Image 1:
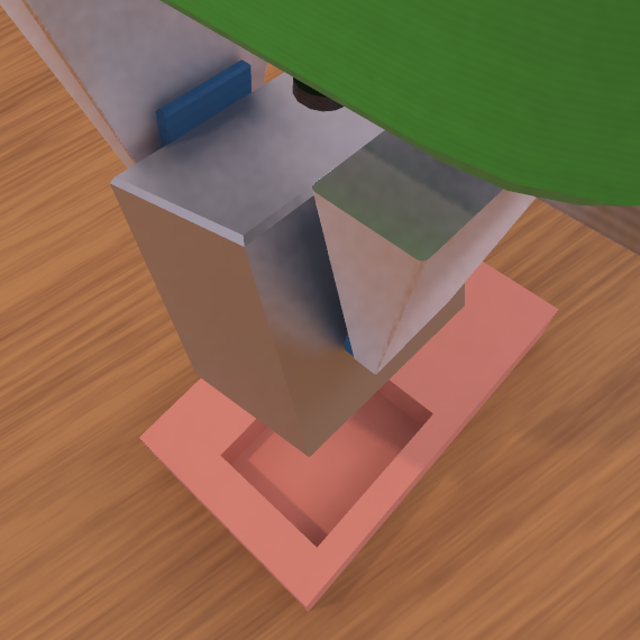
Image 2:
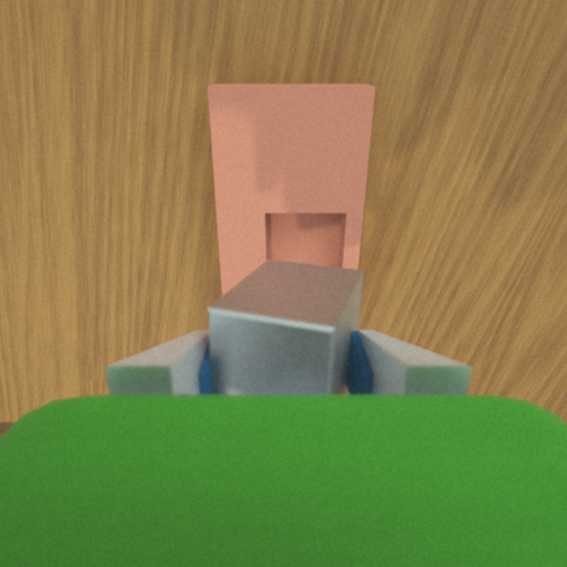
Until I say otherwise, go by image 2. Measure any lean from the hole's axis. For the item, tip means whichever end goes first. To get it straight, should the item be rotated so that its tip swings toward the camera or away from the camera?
Toward the camera

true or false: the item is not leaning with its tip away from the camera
false

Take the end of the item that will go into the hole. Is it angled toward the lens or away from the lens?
Away from the lens

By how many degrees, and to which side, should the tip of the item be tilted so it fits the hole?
17° to the left

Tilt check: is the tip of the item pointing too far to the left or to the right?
right

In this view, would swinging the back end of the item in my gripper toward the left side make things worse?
Yes

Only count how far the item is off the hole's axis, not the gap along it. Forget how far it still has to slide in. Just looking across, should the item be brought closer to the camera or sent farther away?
farther away

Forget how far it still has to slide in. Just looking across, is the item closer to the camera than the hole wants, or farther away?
closer
